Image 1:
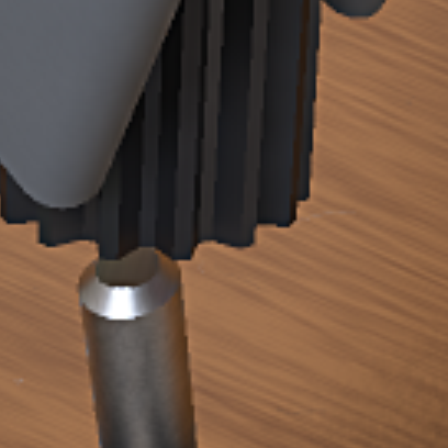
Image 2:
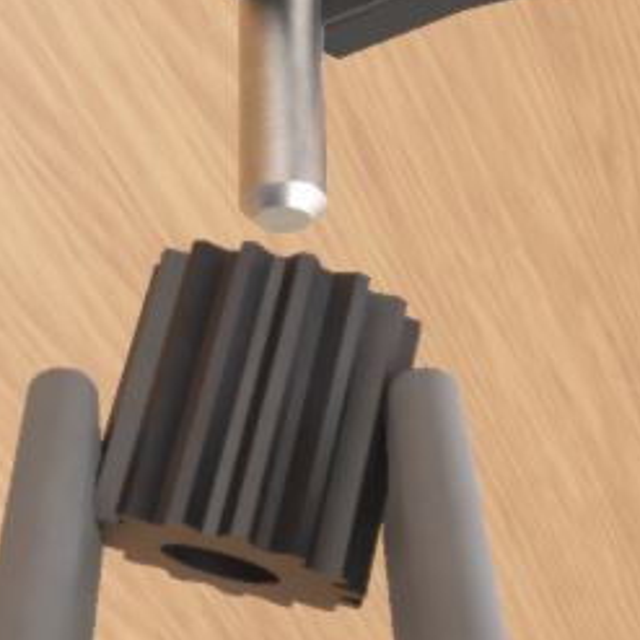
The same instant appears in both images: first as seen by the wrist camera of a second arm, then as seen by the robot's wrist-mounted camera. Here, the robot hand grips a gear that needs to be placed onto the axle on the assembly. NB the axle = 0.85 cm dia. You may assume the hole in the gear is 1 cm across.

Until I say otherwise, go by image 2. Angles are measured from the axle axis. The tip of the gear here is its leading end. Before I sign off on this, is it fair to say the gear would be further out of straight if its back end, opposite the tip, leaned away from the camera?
Yes
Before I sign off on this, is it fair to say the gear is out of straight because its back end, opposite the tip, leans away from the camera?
Yes
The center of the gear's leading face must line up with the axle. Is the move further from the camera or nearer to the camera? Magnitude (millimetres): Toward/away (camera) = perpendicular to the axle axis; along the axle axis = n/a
further, 4.5 mm
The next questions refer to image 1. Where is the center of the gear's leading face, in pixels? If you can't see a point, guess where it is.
(154,187)
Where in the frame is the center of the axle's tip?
(128,266)
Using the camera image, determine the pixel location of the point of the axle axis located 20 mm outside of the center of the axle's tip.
(104,64)
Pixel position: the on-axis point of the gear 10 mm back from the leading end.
(158,63)
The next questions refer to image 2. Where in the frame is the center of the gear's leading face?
(286,300)
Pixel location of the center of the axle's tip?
(283,219)
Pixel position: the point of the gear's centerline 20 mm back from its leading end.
(229,527)
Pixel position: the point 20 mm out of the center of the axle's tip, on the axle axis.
(287,423)
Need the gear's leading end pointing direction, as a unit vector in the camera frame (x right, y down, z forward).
[0.25, -0.84, 0.49]
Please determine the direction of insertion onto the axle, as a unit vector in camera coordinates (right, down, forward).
[0.00, -0.80, 0.60]
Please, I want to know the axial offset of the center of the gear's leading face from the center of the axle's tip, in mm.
10.6 mm
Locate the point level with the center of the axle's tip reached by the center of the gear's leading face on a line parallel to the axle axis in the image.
(284,195)
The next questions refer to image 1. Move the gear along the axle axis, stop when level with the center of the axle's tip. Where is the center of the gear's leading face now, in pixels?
(164,290)
